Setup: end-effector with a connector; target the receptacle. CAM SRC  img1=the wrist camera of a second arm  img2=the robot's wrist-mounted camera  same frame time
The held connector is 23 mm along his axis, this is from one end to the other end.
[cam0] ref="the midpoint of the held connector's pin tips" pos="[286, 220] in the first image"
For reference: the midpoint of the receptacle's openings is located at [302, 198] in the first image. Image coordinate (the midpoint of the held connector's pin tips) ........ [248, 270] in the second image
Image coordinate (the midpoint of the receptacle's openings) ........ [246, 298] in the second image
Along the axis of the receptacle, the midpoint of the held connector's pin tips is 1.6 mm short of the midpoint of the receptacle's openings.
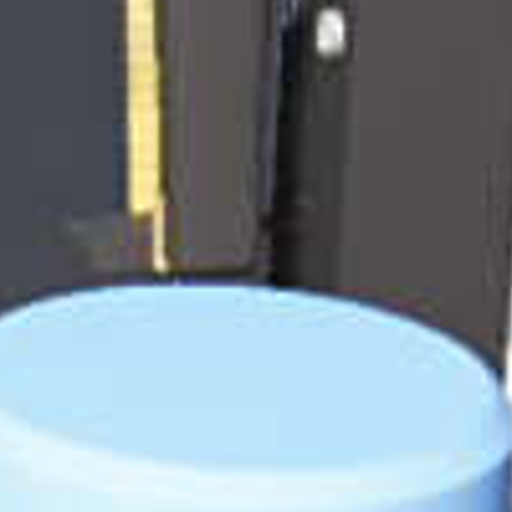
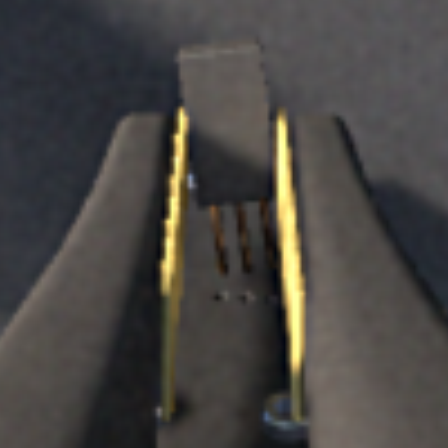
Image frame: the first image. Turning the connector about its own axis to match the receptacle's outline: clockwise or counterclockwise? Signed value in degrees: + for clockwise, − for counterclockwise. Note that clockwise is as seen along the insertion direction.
4.8
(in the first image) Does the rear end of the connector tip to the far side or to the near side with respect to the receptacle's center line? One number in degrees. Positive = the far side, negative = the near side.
-6.2
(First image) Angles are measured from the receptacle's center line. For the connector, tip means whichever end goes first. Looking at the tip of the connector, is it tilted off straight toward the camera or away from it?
Away
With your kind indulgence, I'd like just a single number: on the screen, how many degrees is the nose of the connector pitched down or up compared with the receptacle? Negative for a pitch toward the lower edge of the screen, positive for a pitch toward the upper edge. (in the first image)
+5.3°
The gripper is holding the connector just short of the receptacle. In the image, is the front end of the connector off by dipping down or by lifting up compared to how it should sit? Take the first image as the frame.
up
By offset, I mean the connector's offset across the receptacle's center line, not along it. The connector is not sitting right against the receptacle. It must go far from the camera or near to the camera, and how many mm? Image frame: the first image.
Near to the camera, by 0.7 mm.
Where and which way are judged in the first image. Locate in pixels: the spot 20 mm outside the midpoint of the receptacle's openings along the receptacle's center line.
[119, 202]
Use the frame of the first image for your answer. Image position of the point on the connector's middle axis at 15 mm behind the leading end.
[154, 236]
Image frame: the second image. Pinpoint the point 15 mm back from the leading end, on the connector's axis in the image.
[229, 126]
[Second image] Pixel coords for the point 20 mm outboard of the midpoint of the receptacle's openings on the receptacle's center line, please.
[245, 105]
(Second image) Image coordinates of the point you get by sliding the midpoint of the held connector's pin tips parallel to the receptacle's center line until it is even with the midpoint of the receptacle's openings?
[248, 285]
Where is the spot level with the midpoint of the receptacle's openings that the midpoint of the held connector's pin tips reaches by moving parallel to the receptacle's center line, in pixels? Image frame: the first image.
[301, 219]
